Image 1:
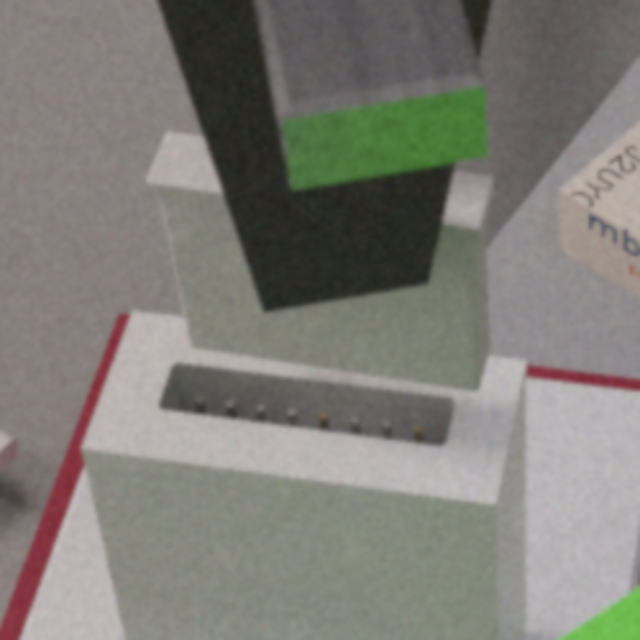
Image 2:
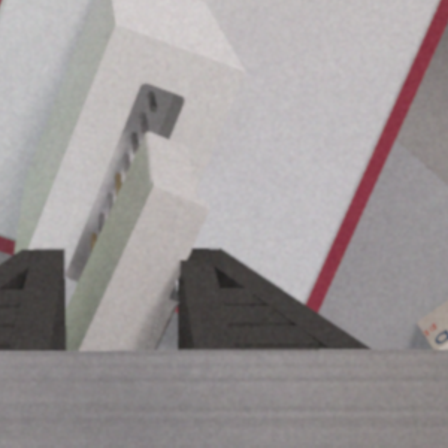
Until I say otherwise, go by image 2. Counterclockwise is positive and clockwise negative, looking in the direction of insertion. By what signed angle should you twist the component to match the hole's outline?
+2°

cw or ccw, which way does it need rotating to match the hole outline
ccw

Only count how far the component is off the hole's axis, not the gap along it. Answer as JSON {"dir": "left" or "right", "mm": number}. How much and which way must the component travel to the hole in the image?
{"dir": "right", "mm": 0.9}

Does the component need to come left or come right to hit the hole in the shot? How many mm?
Right, 0.9 mm

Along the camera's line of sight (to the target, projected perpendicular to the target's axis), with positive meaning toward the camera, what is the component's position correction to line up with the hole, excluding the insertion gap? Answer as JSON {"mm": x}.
{"mm": 3.4}

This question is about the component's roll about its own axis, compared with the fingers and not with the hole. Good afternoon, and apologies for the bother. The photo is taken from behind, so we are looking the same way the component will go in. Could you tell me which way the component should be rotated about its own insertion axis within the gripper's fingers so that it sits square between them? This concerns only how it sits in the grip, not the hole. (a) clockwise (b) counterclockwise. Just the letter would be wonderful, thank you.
b

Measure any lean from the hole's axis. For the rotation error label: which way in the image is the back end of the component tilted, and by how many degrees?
Left, 2°

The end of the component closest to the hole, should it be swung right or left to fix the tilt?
It should be swung left.

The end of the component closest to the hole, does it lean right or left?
It leans right.
